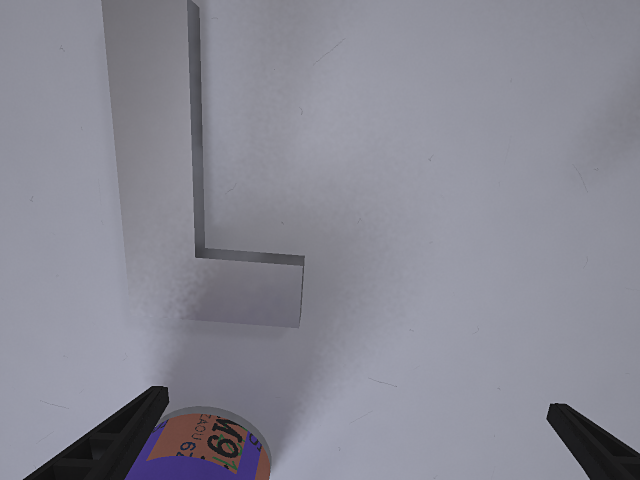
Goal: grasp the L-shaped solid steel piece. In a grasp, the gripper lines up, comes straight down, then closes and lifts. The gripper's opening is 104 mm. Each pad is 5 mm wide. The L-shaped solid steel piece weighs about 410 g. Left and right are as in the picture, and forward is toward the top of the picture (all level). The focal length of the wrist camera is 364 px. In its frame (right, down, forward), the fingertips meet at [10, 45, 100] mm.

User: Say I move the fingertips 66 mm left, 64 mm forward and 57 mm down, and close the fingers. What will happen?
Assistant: It's held firmly, and lifts cleanly.

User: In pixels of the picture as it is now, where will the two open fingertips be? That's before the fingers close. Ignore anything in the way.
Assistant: [40, 146] and [313, 154]

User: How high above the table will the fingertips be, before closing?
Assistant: 6 mm
